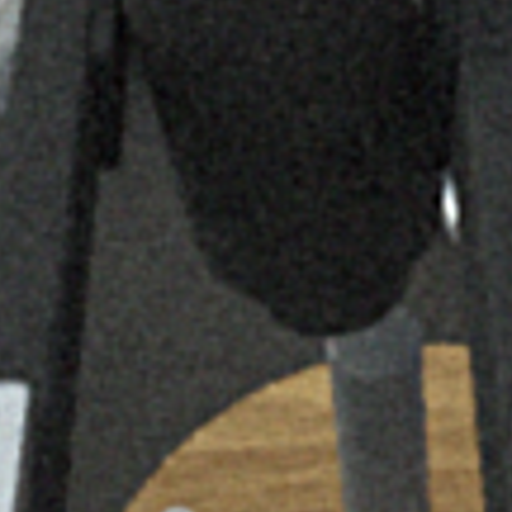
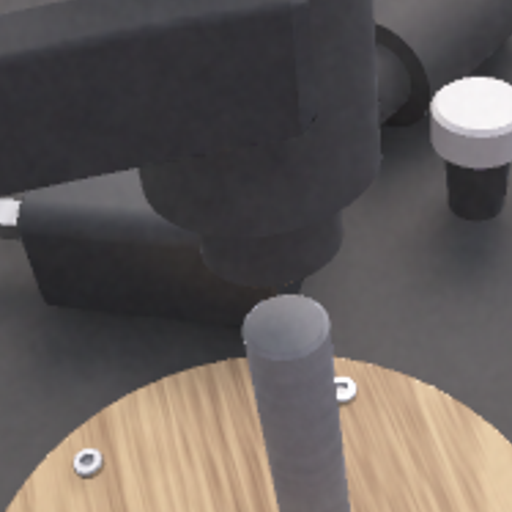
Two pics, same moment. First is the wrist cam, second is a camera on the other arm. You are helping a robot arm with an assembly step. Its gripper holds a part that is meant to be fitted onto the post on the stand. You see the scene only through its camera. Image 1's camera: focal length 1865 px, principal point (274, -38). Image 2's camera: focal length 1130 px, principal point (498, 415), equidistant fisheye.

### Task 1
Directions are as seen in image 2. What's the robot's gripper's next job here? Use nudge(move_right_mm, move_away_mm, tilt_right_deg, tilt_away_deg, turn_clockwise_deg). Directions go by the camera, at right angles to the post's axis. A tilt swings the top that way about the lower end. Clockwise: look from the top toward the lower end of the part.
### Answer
nudge(0.2, -3.7, 0, -5, 0)
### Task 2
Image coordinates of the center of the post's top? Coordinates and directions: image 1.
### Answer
(374, 334)
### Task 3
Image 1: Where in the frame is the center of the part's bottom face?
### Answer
(333, 276)
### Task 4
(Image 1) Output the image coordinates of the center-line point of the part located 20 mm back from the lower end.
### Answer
(303, 140)
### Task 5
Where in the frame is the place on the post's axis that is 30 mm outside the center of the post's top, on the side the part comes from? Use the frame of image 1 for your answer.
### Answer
(359, 134)
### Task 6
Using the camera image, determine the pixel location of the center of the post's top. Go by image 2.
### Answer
(285, 323)
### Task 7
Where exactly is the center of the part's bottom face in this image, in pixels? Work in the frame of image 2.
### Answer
(271, 240)
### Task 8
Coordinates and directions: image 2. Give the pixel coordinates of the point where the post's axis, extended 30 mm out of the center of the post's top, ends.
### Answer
(256, 112)
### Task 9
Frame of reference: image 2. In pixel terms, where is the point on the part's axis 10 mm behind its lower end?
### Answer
(261, 166)
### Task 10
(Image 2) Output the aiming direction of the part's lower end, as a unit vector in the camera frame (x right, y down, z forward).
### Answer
[-0.02, 0.67, 0.74]
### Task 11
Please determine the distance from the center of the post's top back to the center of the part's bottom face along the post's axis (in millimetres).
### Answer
10
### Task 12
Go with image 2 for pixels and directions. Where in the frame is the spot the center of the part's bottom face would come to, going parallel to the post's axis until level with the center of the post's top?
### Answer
(280, 300)
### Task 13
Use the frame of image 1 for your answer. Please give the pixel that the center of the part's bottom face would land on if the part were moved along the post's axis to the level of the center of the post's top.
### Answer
(339, 335)
